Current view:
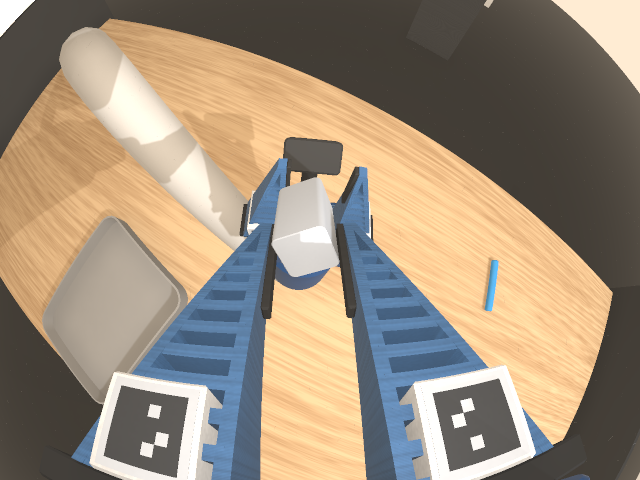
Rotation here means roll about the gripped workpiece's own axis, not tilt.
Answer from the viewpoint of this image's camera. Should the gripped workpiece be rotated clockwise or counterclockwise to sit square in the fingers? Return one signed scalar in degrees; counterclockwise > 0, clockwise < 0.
-20
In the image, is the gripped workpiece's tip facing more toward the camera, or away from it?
Away
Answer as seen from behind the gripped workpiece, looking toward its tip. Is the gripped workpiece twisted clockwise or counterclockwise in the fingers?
Counterclockwise
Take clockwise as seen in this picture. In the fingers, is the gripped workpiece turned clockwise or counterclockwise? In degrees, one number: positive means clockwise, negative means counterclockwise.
-20
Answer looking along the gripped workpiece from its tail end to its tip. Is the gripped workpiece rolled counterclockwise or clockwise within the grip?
Counterclockwise
